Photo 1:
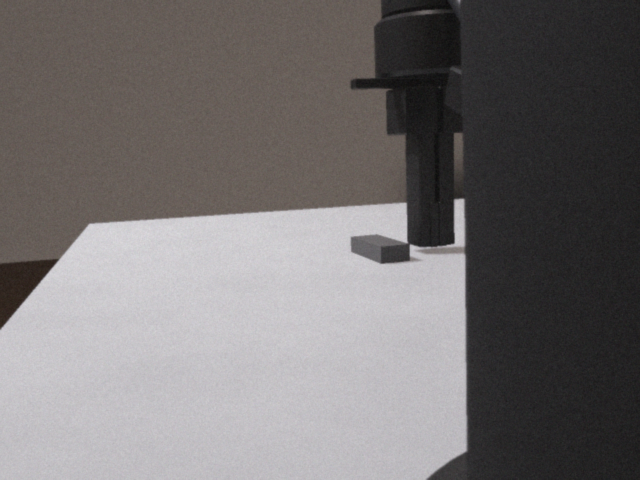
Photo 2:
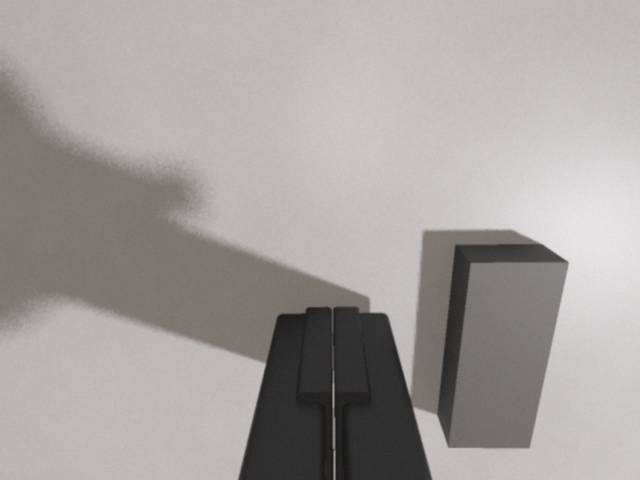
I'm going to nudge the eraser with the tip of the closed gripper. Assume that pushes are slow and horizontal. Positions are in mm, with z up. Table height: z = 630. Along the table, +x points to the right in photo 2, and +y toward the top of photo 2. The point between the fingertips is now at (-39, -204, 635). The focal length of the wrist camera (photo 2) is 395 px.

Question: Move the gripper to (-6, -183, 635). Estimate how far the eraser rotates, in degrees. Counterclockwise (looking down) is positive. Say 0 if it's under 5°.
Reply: -33
